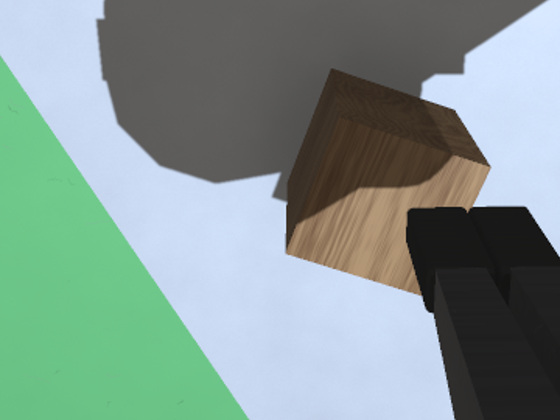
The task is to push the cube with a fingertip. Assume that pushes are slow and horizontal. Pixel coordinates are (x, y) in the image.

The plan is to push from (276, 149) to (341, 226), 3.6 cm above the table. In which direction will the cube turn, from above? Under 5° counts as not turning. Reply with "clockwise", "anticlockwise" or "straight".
anticlockwise
